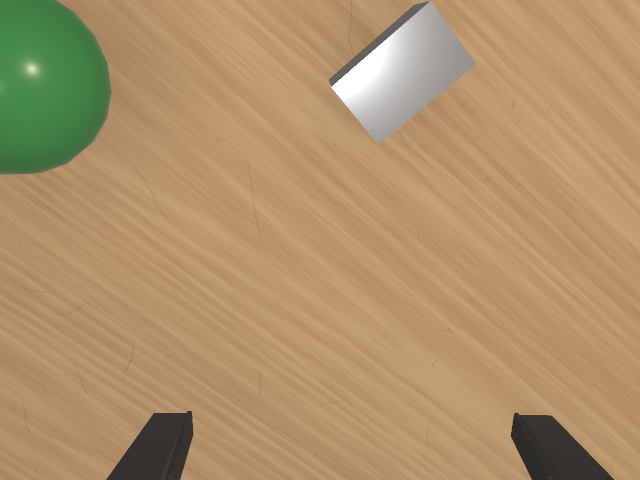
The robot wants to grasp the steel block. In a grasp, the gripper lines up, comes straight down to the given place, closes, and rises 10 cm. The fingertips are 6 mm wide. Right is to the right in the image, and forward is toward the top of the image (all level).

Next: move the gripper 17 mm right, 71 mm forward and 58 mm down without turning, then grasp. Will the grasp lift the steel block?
No

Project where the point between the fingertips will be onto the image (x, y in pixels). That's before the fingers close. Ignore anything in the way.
(406, 70)

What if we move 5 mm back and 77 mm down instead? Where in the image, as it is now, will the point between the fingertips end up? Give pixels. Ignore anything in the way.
(338, 294)

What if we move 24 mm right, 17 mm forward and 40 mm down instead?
(433, 276)

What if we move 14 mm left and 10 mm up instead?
(285, 455)

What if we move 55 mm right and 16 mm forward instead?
(613, 359)
